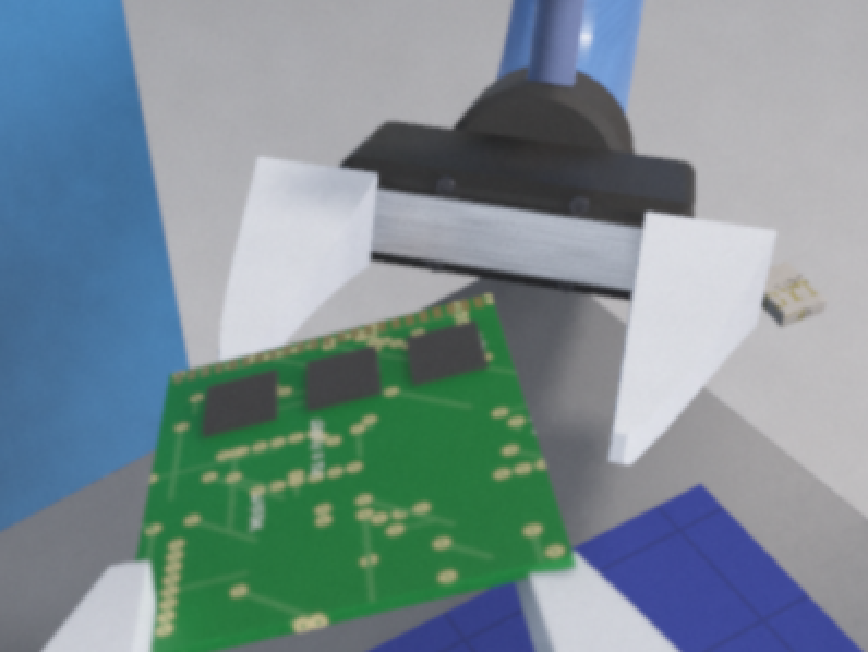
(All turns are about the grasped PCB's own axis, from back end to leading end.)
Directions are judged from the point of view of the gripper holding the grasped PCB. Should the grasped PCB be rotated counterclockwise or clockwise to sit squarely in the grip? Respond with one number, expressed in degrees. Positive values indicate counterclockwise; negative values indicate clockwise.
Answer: -11
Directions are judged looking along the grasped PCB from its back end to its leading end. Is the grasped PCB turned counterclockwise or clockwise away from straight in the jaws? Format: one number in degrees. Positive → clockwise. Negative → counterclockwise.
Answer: -11
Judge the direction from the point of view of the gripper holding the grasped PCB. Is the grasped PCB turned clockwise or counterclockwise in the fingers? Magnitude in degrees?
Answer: counterclockwise, 11 degrees
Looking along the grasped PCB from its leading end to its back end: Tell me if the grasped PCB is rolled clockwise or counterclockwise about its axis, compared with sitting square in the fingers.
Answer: clockwise
